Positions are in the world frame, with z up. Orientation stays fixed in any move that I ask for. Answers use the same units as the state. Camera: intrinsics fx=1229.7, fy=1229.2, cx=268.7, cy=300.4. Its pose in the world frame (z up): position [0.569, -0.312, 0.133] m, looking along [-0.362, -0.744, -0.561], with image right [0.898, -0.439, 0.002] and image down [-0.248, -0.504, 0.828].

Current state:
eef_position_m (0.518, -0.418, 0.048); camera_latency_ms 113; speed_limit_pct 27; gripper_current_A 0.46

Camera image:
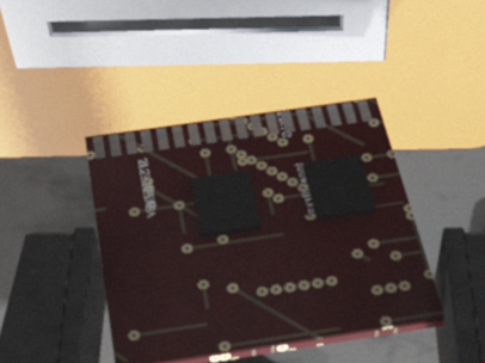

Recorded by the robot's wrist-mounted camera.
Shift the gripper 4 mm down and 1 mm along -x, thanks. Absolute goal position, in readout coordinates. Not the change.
(0.517, -0.418, 0.044)

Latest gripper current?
0.46 A
